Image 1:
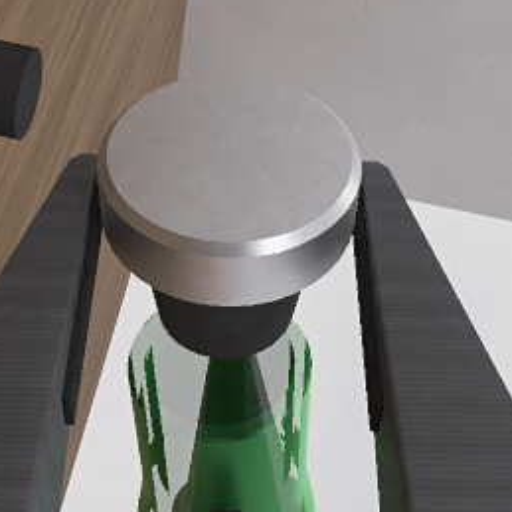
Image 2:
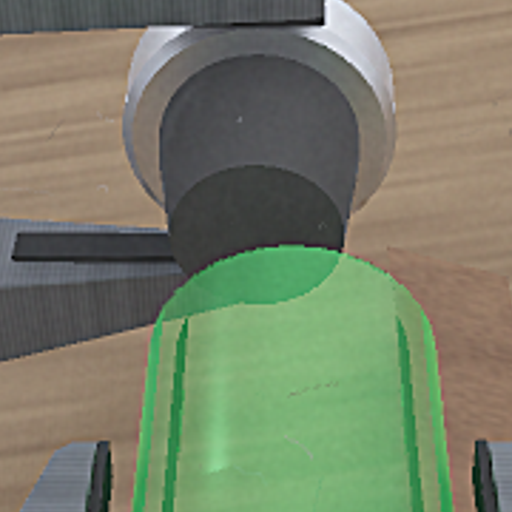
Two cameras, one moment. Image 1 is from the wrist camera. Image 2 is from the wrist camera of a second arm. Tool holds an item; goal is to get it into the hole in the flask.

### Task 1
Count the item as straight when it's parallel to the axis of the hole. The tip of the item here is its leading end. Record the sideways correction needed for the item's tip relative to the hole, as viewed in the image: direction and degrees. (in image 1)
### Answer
Right, 2°
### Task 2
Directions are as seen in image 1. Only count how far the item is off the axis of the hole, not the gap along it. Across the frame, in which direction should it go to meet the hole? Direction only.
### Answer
left
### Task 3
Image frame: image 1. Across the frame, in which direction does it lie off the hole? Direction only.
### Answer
right
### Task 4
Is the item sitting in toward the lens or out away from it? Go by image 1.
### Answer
in
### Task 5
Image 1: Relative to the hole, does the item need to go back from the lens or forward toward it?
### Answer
Back from the lens, 3.2 mm.
